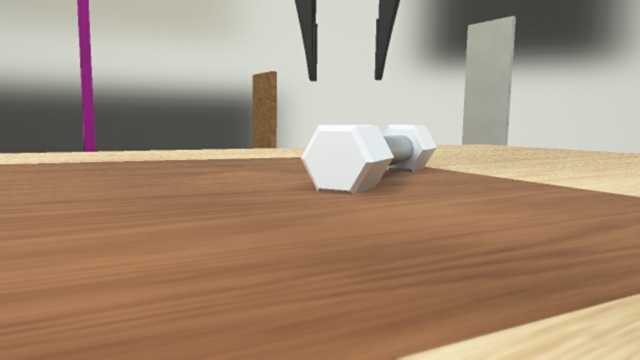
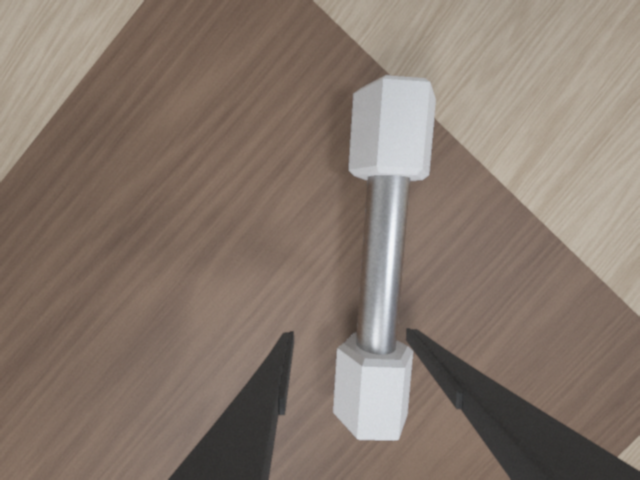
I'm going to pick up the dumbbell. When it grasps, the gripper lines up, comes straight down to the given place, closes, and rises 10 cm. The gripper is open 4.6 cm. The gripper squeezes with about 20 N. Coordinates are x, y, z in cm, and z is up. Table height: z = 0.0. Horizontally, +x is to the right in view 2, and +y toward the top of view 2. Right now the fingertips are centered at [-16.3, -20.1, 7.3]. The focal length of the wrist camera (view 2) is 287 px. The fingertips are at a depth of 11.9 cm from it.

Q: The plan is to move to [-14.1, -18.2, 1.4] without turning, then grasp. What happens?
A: It's held firmly, and lifts cleanly.

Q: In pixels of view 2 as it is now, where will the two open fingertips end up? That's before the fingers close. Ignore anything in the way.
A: [336, 264] and [410, 263]

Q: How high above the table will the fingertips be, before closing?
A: 1.4 cm
